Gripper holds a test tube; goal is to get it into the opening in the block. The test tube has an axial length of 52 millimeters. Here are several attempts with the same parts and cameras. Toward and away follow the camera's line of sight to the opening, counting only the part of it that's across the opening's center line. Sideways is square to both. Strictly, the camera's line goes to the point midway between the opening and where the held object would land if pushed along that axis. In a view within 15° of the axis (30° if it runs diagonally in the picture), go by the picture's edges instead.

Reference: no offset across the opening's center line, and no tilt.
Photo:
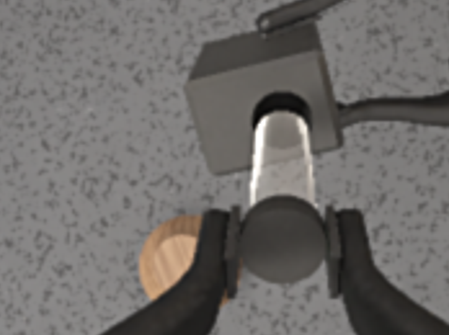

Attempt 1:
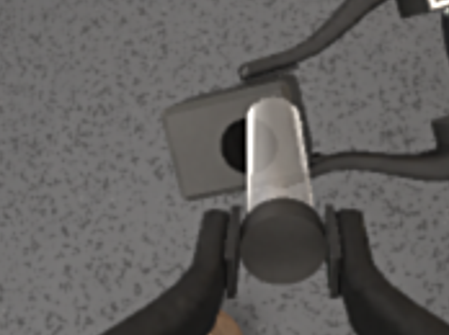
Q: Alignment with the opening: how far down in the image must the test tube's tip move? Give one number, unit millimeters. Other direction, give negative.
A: +9.9
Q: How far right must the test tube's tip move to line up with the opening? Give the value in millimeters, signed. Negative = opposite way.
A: -8.4
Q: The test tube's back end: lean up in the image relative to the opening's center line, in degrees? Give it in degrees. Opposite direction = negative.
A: -18
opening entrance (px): [248, 146]
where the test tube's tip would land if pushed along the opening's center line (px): [280, 109]
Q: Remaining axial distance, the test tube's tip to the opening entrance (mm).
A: Unclear from nearly end-on: probably 15 to 34 mm. A look from the side would settle it.

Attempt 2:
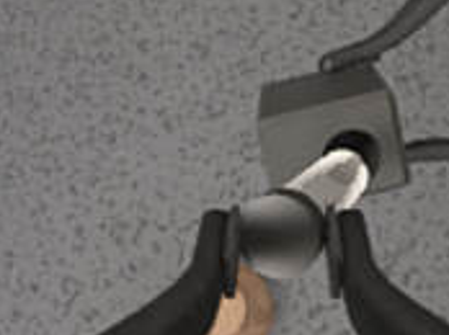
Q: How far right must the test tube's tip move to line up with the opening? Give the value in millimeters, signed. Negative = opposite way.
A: +3.3
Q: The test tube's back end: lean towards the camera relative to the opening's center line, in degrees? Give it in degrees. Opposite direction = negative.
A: +13
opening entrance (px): [352, 158]
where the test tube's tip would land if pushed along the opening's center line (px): [339, 158]
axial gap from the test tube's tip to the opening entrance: 11.8 mm

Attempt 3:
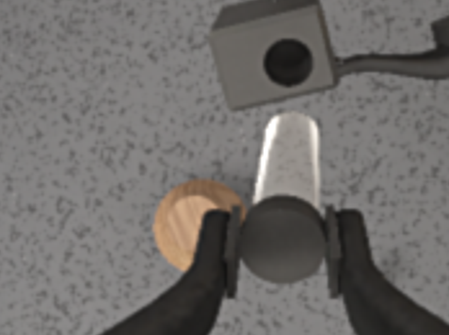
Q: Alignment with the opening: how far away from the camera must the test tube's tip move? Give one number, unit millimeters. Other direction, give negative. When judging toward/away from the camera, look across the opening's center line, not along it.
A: -3.9
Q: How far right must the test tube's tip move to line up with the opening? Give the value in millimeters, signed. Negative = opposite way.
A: -0.2
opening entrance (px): [288, 62]
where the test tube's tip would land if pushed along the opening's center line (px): [289, 75]
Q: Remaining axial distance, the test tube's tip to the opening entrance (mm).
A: Unclear at this size: probably 43 to 64 mm. A closer look would settle it.

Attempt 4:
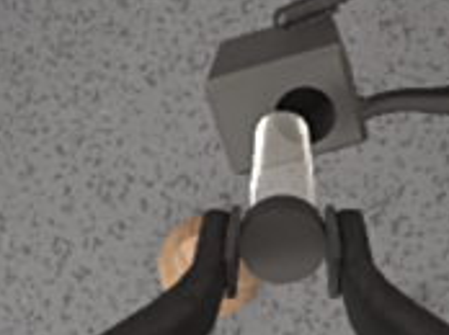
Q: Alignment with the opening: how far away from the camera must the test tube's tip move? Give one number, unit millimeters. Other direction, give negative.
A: -1.3
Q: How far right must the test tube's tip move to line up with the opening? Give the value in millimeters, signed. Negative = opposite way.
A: +5.6
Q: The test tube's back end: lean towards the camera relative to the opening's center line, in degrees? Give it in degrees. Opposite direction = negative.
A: 0
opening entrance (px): [305, 116]
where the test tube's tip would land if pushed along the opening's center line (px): [282, 122]
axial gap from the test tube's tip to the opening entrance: 7.9 mm

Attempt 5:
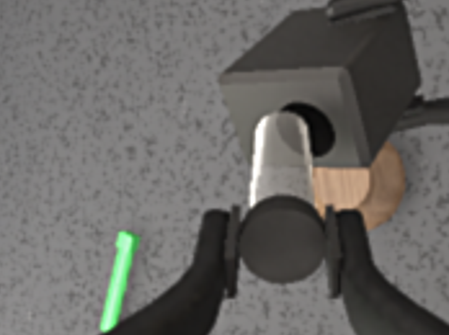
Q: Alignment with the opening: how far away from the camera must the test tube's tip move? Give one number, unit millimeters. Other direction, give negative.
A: -3.0
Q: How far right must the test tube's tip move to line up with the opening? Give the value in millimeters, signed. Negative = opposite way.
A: +3.5
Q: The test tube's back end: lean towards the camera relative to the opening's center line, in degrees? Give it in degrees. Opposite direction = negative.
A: +27
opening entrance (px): [305, 130]
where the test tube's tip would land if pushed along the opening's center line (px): [287, 128]
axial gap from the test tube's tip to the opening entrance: 2.9 mm

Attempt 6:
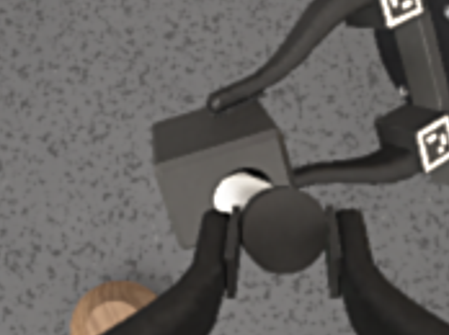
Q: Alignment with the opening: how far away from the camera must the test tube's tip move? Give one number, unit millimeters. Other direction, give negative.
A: +8.1
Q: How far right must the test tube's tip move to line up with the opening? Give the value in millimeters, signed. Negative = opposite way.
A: +2.0
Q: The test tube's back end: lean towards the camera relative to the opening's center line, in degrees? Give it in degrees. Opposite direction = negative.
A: +15
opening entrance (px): [246, 194]
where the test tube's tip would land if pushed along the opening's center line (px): [229, 170]
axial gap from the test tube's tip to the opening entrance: 19.7 mm

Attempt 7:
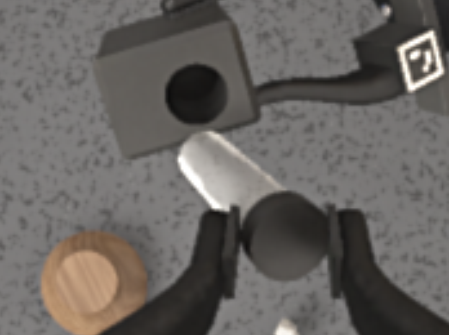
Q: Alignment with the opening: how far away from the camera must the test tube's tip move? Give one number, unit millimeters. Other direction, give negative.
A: -12.3
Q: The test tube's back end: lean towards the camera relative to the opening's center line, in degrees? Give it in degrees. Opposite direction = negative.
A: 0
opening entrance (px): [196, 94]
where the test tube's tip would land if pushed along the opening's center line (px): [201, 144]
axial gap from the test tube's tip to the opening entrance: 7.8 mm
